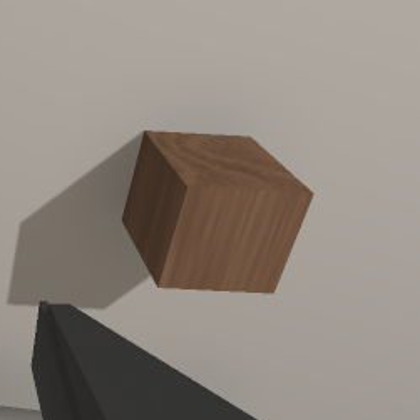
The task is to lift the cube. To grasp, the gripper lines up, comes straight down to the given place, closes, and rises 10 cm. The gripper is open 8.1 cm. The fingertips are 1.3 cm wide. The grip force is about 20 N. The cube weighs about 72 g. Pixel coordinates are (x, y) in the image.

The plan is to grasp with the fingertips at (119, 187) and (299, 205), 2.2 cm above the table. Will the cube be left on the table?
No
